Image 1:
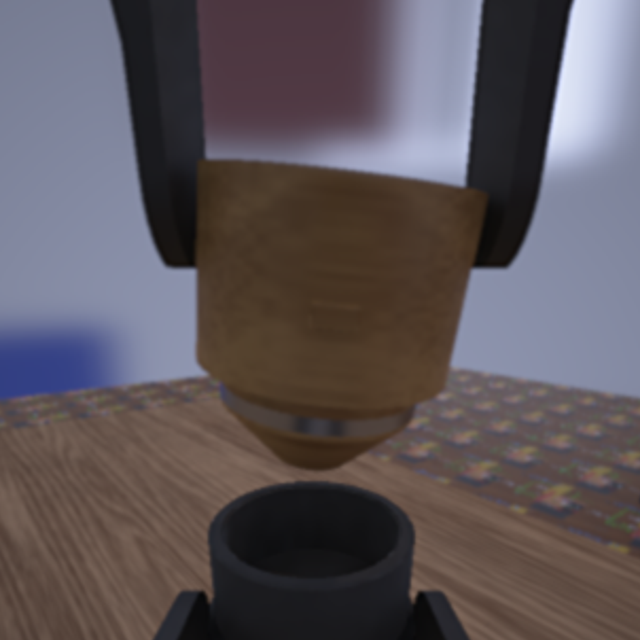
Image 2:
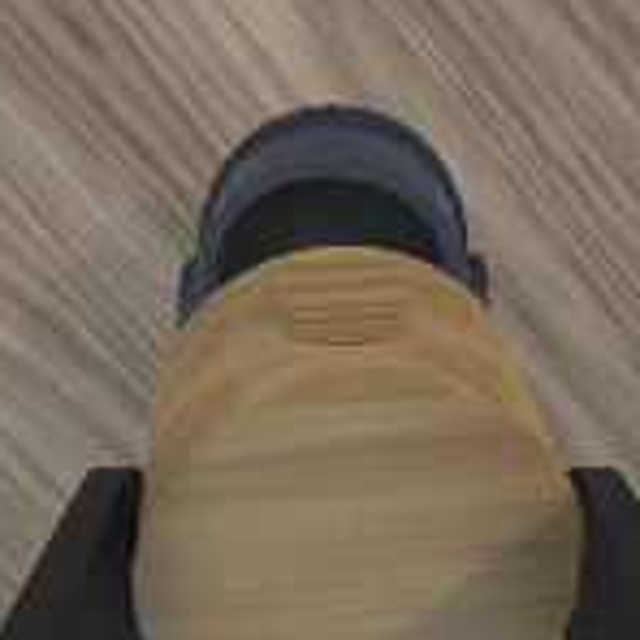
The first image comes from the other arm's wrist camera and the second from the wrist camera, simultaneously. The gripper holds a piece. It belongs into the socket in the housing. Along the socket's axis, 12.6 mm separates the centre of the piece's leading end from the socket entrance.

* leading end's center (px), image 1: [311, 453]
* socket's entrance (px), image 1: [311, 523]
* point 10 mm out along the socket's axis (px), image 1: [311, 468]
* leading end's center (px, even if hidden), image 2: [326, 338]
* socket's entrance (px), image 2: [330, 292]
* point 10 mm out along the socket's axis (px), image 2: [327, 327]
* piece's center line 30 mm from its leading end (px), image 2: [355, 520]
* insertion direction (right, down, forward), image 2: [-0.01, -0.30, 0.95]
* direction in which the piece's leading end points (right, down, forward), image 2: [-0.11, -0.36, 0.93]
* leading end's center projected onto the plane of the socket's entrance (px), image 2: [329, 293]
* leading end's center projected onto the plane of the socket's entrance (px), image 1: [311, 523]
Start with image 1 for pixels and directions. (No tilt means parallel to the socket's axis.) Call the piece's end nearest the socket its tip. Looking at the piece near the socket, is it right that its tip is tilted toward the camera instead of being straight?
No
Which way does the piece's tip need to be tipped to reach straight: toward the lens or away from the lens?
Toward the lens, by 4°.
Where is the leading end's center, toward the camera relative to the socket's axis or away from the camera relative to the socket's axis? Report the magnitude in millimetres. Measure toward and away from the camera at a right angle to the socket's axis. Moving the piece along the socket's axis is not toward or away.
toward, 0.1 mm
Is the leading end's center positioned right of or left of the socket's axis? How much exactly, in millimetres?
0.0 mm
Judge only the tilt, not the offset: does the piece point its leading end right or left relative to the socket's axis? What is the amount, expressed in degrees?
left, 6 degrees
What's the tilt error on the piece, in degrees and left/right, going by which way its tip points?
6° left
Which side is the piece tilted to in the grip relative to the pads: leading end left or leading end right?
left
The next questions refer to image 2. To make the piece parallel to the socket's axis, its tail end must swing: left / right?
left
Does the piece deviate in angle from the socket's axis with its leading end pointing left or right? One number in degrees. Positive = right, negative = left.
-6
